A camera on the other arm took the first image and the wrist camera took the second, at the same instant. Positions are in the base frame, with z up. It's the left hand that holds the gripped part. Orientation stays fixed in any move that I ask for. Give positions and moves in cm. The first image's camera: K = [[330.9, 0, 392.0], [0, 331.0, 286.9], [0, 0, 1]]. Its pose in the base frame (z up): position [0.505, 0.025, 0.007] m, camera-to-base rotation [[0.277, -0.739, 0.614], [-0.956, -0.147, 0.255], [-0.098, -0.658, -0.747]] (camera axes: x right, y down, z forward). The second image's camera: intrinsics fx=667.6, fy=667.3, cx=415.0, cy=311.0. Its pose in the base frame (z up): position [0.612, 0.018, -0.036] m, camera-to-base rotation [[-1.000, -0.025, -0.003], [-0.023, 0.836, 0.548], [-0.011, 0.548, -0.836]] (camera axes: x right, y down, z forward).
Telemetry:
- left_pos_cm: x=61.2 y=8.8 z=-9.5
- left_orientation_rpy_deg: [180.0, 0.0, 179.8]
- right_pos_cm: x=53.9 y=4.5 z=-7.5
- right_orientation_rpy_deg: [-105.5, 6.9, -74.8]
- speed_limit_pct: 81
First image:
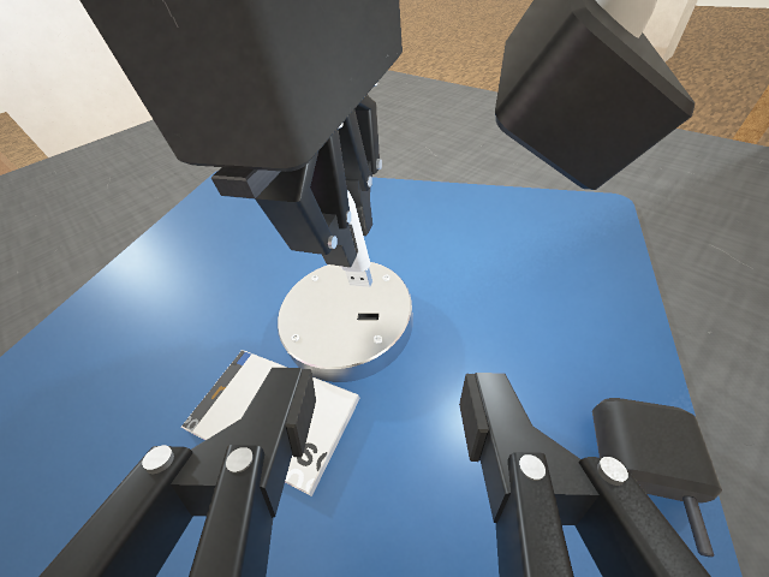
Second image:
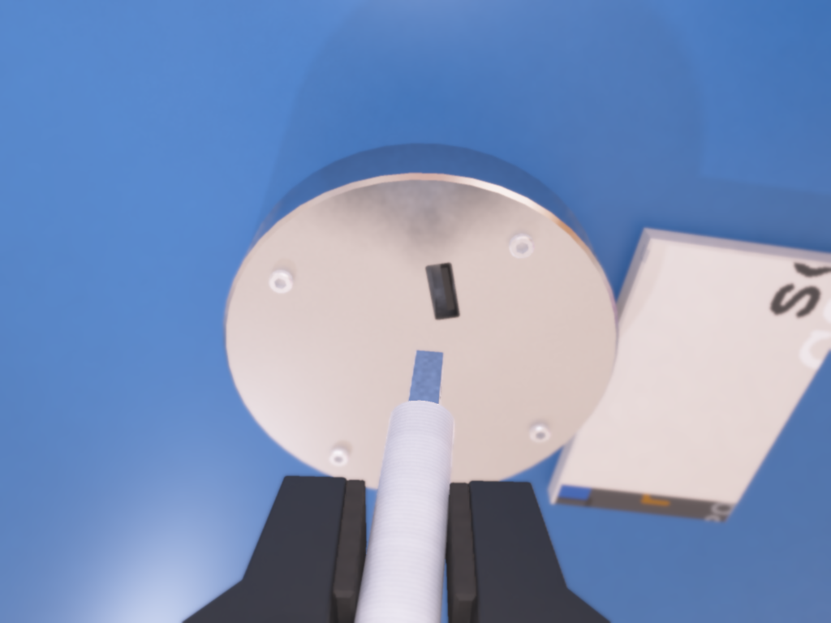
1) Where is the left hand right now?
x=61.2 y=8.8 z=-9.5
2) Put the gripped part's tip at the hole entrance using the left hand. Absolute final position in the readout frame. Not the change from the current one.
x=60.9 y=8.7 z=-12.0
